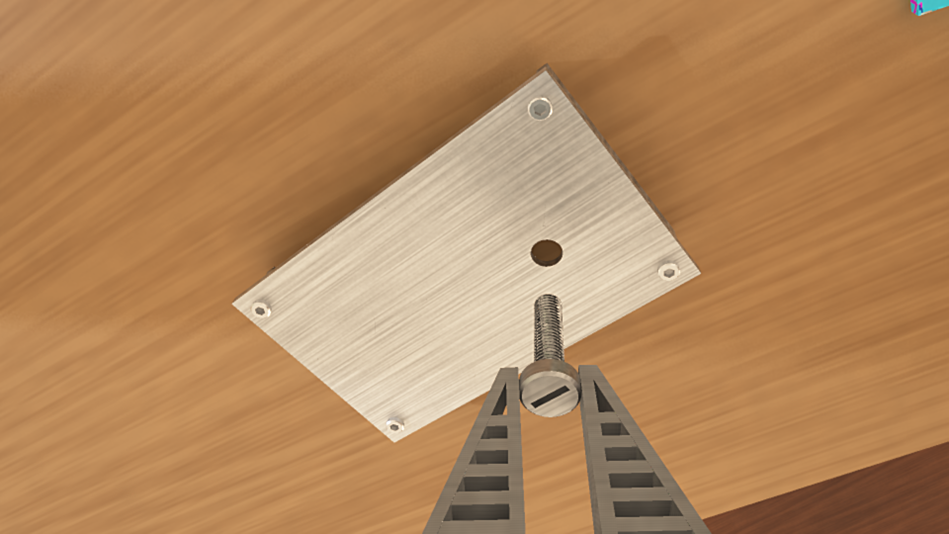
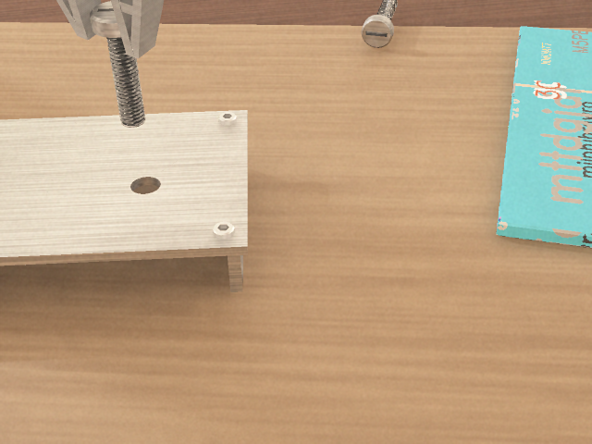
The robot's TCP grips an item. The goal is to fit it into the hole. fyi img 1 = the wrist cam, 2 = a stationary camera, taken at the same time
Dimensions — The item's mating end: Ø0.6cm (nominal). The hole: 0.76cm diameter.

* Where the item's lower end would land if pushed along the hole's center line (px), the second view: (143, 186)
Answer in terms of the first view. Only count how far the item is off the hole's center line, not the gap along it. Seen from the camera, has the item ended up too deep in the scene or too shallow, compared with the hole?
Too deep
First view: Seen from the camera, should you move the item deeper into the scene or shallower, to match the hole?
Shallower
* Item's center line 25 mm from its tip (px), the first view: (549, 384)
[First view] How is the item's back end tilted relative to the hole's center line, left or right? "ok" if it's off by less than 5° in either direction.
ok
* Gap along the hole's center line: 19.0 mm
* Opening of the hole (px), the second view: (145, 185)
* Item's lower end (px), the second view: (133, 121)
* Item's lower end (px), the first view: (547, 304)
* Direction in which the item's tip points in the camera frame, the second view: [0.02, 0.79, 0.61]
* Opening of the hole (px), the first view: (546, 253)
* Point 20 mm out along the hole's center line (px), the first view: (547, 304)
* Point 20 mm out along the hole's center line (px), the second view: (134, 116)
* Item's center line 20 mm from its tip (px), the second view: (121, 44)
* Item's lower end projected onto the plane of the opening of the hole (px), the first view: (546, 256)
